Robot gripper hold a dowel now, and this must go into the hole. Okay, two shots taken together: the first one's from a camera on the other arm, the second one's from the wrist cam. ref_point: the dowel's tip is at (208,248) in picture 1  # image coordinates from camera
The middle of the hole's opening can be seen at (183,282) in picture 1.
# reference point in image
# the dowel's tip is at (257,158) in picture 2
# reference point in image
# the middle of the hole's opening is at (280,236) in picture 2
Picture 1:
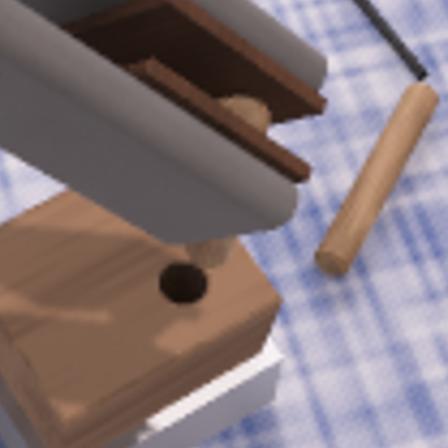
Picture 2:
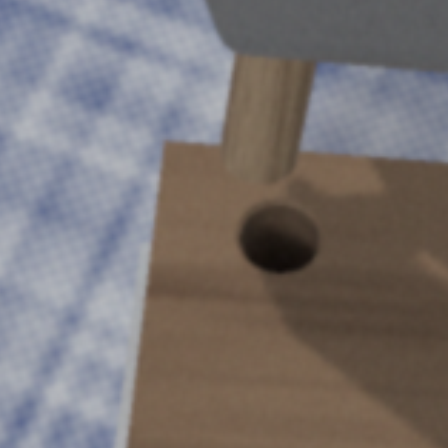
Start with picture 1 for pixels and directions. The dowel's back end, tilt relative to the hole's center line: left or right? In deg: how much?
0°

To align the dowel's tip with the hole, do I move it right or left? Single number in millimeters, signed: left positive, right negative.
2.2

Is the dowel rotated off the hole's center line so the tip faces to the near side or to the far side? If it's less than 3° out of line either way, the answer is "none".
Far side

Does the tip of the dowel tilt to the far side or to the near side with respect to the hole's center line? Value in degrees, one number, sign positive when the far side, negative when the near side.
5

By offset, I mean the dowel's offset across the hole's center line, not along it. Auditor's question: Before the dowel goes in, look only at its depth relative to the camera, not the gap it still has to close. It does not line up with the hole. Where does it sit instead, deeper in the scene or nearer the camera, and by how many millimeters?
Deeper in the scene, 1.2 mm
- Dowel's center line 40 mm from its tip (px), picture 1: (239,125)
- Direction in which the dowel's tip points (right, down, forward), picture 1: [-0.03, 0.31, 0.95]
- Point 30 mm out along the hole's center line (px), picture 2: (297,23)
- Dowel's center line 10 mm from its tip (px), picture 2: (271,82)
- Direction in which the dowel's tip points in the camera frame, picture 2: [-0.14, 0.69, 0.71]
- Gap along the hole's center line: 10.3 mm
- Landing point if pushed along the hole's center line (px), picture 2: (253,226)
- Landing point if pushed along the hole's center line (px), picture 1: (200,278)
